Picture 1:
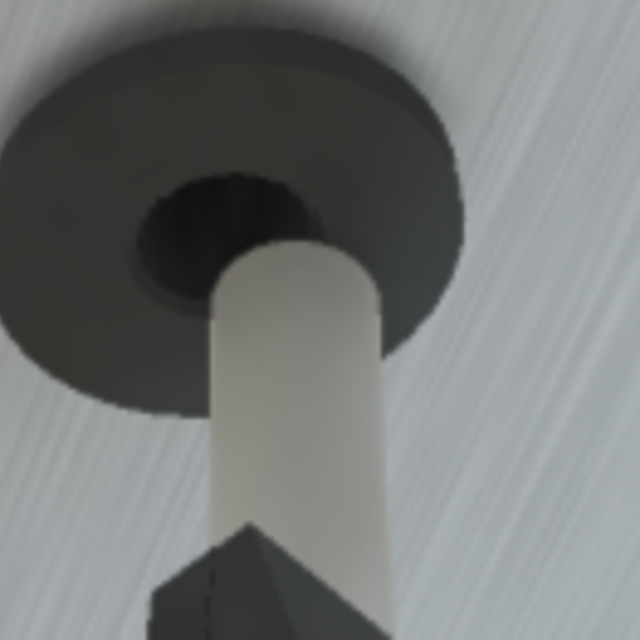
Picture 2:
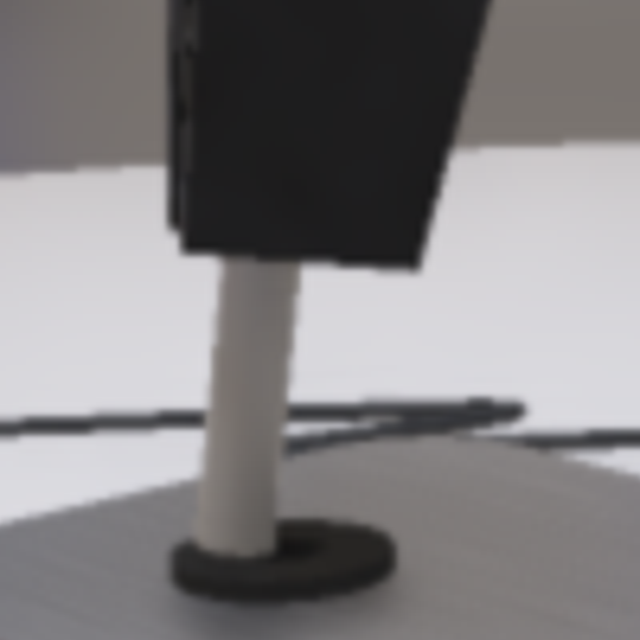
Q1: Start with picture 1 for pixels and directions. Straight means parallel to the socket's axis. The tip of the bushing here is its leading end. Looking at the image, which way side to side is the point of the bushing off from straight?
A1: Right

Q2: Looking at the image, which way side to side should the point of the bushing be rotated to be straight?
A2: Left

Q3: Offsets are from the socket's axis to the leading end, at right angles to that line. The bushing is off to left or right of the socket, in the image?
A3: Right

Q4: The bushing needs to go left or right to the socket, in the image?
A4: Left

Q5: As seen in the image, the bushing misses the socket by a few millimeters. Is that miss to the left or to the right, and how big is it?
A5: To the right, 2.2 mm

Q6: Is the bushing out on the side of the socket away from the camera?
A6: Yes

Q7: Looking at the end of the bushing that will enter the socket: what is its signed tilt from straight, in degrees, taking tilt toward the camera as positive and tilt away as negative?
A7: -7°

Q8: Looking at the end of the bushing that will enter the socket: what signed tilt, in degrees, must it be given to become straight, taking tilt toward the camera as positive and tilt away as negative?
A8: 7°

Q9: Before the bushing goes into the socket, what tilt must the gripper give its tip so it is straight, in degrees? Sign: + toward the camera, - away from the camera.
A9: +7°
